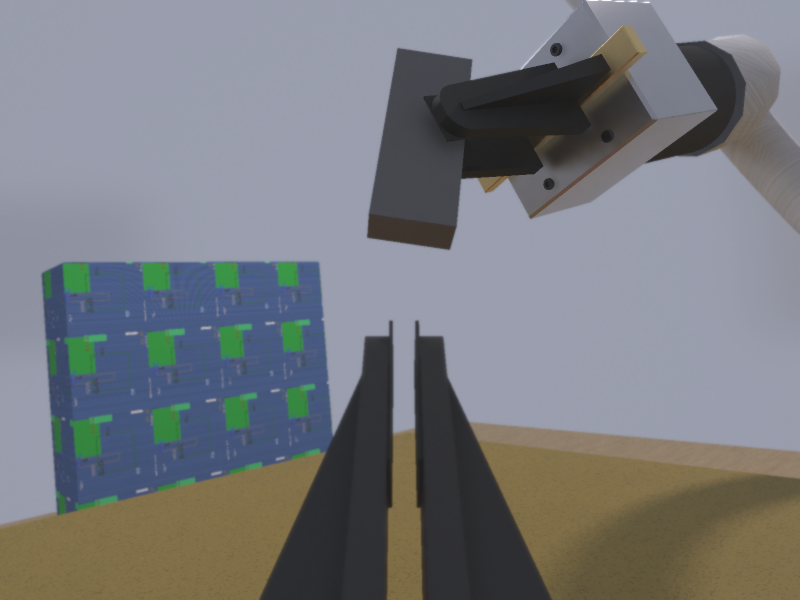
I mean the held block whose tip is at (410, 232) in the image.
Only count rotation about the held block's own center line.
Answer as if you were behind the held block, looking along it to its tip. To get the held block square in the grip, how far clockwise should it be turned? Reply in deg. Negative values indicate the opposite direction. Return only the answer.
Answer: -23.5
